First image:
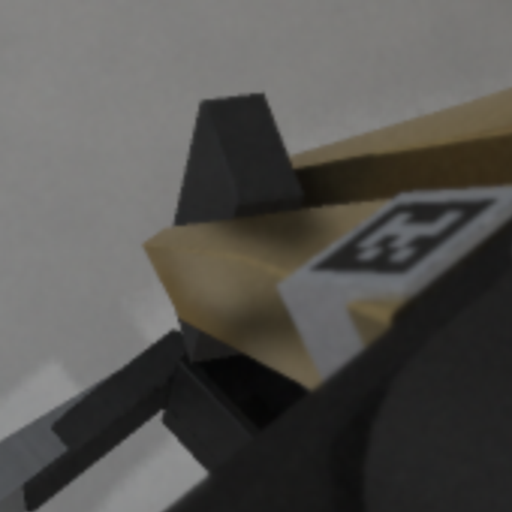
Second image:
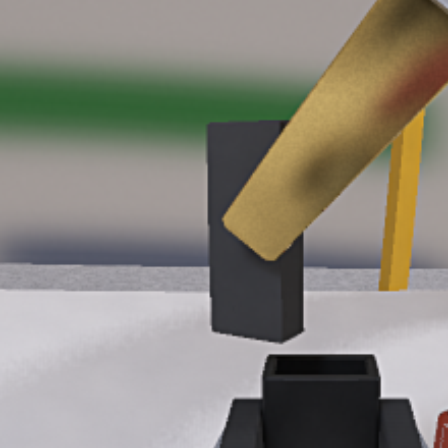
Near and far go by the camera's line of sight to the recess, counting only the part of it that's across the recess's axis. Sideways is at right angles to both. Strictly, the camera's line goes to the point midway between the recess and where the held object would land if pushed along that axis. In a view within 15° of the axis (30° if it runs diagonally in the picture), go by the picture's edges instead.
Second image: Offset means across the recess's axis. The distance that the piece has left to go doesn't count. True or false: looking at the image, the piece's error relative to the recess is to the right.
False

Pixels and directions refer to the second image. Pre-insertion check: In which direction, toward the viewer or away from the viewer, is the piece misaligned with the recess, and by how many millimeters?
Toward the viewer, 1.8 mm
